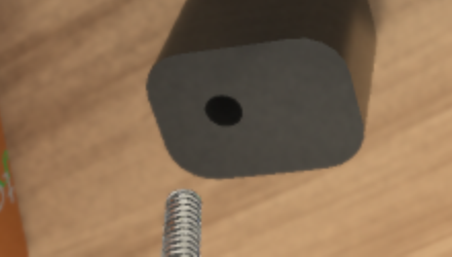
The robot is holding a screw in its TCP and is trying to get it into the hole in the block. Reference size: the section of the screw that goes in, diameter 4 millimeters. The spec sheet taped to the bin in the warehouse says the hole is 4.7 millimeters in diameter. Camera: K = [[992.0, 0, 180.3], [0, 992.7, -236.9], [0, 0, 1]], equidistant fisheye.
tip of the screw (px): (183, 201)
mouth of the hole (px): (223, 110)
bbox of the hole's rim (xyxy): [204, 95, 242, 126]
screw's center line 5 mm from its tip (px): (182, 230)
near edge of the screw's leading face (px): (188, 188)
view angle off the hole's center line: 37 degrees
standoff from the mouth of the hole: 18.3 mm
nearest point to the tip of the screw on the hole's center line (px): (188, 205)
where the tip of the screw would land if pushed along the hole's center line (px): (219, 107)
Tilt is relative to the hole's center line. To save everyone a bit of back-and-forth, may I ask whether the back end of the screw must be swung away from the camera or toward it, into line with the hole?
Away
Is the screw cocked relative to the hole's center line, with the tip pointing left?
yes
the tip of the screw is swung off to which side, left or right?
left
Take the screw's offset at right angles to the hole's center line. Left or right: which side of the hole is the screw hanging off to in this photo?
left
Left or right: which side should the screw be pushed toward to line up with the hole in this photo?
right
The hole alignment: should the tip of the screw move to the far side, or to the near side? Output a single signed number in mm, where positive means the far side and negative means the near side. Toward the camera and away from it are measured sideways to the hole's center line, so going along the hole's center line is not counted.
0.3
